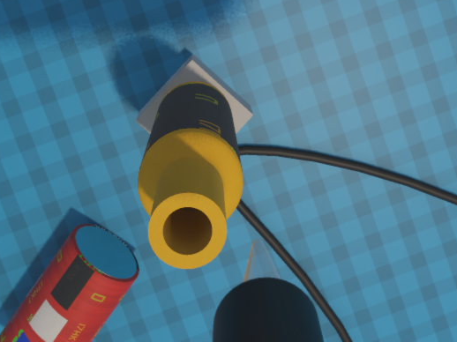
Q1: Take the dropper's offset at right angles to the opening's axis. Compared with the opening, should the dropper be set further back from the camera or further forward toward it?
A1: Further back
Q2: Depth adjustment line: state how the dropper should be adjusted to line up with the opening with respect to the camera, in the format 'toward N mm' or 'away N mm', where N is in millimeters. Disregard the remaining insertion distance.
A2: away 8 mm
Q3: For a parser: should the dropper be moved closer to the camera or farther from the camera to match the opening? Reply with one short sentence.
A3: It should be moved farther from the camera.
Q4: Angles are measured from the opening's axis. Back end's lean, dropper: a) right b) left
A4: b
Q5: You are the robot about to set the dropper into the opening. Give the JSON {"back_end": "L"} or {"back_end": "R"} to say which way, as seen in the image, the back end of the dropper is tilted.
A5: {"back_end": "L"}
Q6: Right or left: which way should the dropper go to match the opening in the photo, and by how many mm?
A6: Left, 15 mm
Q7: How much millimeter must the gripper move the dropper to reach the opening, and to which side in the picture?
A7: 15 mm to the left
